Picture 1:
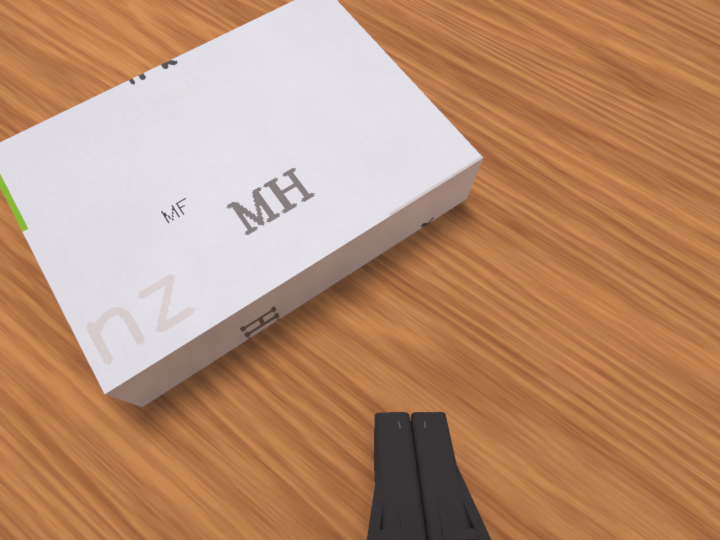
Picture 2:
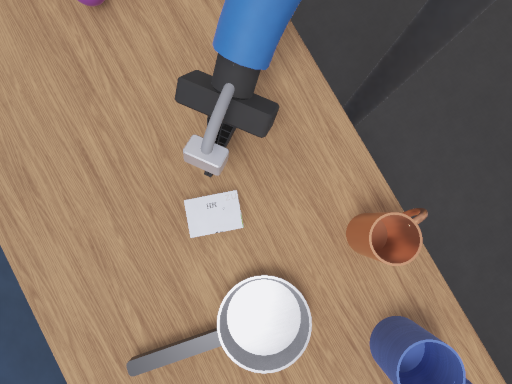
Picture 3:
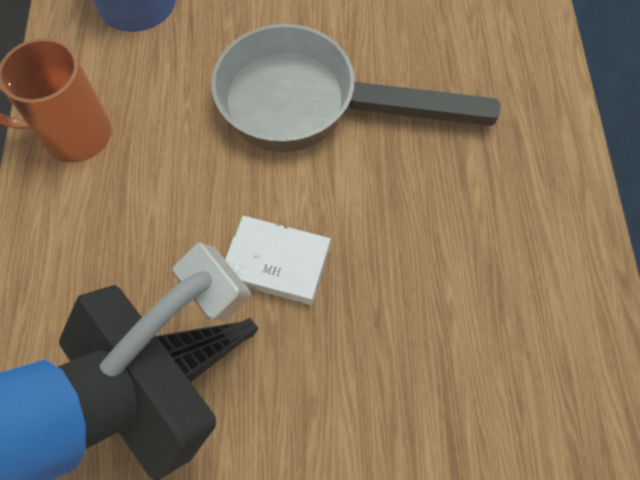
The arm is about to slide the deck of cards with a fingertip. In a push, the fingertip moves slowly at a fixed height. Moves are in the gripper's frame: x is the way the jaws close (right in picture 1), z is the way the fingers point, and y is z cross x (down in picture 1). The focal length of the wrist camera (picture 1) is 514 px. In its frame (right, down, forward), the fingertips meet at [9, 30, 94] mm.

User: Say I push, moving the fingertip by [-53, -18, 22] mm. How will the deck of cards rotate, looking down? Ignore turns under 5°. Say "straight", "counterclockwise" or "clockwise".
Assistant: clockwise
